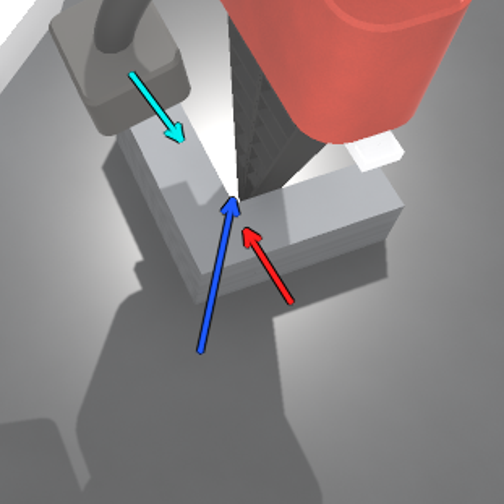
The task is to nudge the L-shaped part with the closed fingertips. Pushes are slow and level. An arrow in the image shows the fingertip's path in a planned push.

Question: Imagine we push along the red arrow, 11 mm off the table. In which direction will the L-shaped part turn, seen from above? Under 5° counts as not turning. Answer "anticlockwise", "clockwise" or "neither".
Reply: neither

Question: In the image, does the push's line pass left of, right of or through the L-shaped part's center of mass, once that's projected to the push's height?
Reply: Through it

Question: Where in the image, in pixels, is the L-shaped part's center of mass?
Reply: [235, 204]

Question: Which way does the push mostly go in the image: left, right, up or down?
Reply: up
